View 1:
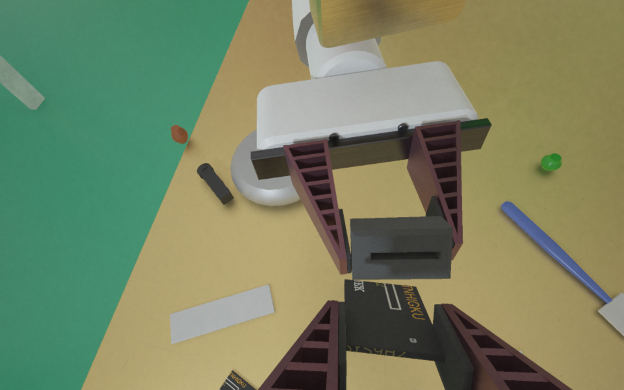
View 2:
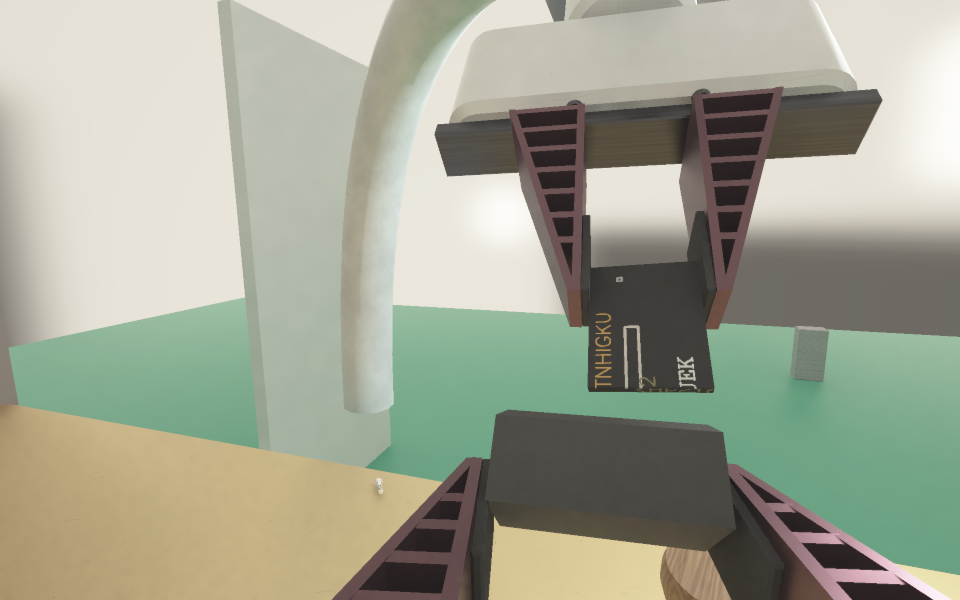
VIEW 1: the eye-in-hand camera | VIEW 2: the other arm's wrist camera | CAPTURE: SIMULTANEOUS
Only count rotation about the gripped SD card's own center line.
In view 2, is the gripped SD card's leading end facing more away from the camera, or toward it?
Toward
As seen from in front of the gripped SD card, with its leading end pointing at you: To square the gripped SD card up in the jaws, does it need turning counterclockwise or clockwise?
Clockwise
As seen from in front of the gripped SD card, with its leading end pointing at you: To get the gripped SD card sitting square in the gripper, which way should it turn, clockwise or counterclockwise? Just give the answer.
Clockwise
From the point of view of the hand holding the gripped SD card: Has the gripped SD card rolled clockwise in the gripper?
Yes
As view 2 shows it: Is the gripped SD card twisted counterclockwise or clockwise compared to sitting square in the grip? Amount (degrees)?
Counterclockwise, 5°
